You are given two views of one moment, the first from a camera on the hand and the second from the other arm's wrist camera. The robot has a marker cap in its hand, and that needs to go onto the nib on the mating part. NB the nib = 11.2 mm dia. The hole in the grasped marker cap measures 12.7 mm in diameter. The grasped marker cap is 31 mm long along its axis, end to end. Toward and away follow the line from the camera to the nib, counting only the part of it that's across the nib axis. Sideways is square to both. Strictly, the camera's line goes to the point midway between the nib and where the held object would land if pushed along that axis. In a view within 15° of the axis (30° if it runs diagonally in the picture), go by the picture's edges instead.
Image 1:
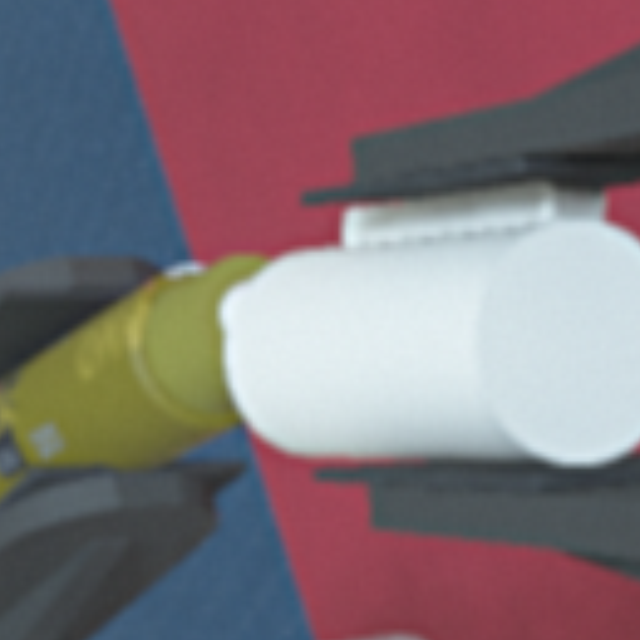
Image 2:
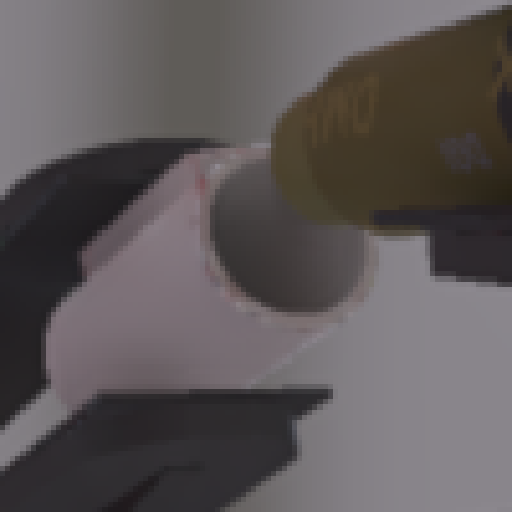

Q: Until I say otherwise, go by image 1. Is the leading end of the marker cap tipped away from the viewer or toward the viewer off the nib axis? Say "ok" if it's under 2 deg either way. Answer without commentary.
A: away
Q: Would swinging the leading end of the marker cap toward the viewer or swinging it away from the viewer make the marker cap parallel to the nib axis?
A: toward
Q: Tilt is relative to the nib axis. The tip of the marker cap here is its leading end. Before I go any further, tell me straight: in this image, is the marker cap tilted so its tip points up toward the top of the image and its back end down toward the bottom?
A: Yes
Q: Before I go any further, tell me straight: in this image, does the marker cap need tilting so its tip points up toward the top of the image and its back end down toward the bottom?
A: No
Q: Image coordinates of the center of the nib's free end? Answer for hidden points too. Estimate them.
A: (288,298)
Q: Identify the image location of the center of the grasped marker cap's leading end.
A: (316,353)
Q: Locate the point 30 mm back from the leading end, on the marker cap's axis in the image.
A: (568,342)
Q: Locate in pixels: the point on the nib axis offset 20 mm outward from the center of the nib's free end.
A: (436,211)
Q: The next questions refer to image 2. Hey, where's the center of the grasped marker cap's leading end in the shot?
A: (287,235)
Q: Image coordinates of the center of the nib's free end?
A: (298,166)
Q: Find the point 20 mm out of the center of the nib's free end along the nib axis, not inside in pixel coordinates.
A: (178,197)
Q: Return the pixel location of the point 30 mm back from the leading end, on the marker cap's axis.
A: (132,358)
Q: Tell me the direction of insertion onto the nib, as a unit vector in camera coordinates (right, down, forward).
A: [0.24, -0.13, -0.96]
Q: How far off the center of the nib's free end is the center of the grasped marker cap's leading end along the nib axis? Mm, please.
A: 2.3 mm
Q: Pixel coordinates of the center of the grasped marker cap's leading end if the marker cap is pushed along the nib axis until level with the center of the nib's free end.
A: (303,232)
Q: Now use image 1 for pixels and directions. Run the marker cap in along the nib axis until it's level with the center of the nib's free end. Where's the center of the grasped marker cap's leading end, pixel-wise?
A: (300,362)
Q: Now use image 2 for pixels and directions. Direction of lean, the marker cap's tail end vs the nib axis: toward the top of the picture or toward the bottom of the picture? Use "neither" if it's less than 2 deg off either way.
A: down
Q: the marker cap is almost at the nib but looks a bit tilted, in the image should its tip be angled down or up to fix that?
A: its tip should be angled down.
